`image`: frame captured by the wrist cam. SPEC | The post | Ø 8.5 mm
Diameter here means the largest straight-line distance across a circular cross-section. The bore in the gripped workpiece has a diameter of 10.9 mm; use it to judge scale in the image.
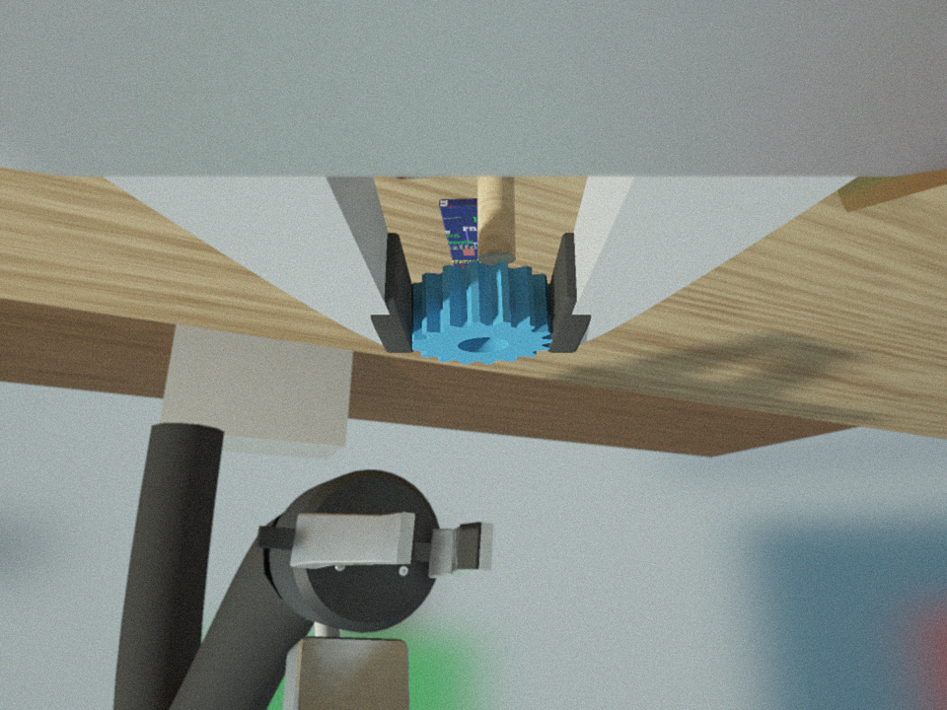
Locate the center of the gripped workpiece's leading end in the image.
(481, 289)

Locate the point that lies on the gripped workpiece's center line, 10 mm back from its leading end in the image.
(482, 333)

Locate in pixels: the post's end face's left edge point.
(478, 259)

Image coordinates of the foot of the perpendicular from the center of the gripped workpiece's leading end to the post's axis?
(497, 295)

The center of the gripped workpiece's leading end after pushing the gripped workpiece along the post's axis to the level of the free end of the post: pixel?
(480, 252)

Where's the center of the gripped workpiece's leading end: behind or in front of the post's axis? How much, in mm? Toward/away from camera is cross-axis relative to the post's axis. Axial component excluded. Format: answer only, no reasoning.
3.7 mm in front

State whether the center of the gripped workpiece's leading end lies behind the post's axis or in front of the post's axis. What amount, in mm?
3.7 mm in front

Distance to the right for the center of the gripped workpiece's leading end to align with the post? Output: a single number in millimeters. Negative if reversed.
3.6

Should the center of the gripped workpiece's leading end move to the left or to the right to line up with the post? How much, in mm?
3.6 mm right

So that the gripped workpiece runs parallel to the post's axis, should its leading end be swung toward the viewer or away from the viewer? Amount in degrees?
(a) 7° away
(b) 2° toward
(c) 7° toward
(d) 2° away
b

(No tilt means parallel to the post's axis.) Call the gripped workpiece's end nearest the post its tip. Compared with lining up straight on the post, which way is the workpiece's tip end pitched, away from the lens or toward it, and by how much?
Away from the lens, 2°
